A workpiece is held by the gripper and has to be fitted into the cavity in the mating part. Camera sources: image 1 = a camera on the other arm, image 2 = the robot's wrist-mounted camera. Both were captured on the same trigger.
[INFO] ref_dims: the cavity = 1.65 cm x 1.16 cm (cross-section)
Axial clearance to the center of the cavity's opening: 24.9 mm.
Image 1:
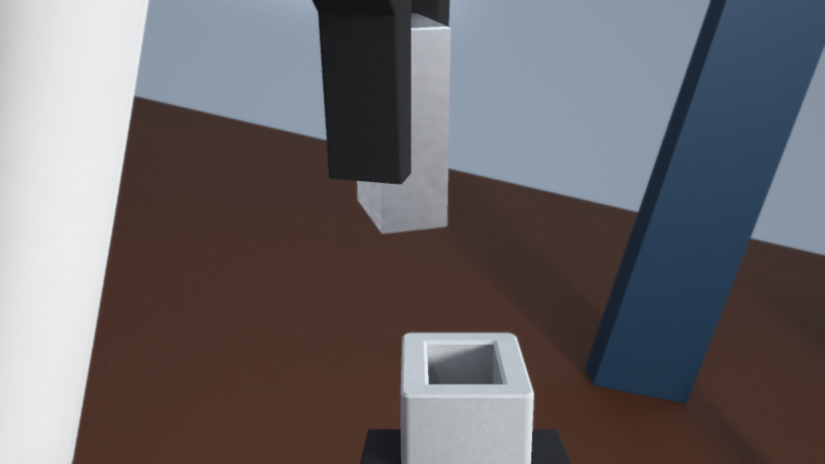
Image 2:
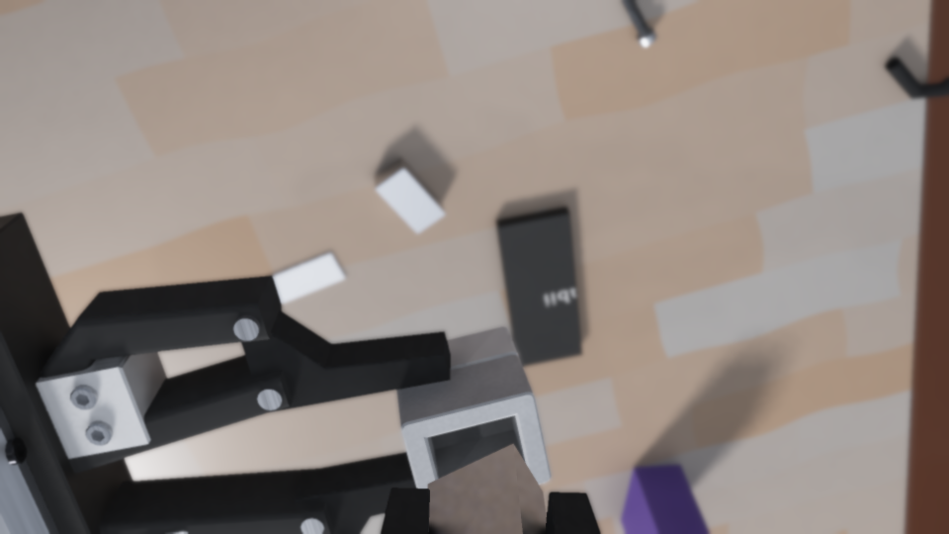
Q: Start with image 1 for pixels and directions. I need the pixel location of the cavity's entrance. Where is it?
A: [463, 361]

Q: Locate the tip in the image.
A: [400, 214]

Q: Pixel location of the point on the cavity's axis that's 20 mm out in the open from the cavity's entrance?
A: [465, 243]

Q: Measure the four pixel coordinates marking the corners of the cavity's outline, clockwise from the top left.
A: [426, 341], [493, 341], [503, 383], [428, 383]

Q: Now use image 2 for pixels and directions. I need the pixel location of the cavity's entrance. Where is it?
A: [478, 454]

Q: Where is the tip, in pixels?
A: [485, 486]

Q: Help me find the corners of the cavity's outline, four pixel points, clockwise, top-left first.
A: [427, 439], [515, 416], [527, 469], [441, 491]

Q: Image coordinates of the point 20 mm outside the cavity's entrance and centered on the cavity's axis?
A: [494, 519]

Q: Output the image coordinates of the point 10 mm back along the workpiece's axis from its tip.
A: [487, 527]

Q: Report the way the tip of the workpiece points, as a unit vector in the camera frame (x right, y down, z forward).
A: [-0.02, -0.39, 0.92]

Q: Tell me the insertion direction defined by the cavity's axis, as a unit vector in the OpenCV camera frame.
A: [-0.13, -0.36, 0.92]

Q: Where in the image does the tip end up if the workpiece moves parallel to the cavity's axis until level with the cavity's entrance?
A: [465, 407]

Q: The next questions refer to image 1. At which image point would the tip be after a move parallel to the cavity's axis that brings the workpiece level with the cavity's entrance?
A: [401, 361]

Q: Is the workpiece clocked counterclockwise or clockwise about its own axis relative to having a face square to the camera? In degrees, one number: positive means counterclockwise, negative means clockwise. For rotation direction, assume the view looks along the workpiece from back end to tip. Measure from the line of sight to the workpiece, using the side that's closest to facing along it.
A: 16

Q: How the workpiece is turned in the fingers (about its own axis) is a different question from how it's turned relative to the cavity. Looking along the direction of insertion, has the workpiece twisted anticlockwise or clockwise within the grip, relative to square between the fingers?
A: anticlockwise

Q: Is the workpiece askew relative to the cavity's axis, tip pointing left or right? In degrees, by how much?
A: 0°

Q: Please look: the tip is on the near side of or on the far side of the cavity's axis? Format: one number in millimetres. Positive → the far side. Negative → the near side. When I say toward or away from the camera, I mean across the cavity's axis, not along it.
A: 0

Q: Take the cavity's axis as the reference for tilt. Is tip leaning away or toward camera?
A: away

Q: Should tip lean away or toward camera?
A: toward

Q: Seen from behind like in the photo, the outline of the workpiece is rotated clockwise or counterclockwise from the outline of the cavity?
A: counterclockwise

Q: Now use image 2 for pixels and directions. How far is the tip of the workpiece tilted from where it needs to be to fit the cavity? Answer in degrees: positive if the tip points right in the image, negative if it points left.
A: +7°
